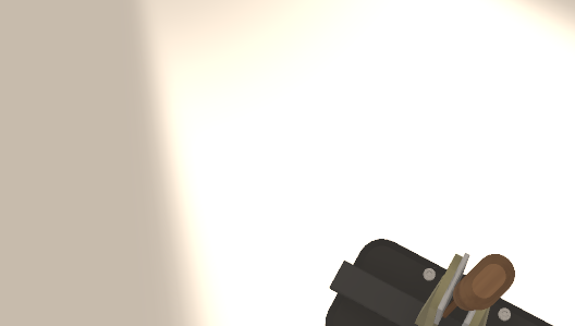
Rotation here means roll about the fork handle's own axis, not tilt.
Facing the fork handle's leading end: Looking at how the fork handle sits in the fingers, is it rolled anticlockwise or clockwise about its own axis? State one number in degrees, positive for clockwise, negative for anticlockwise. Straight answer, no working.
19
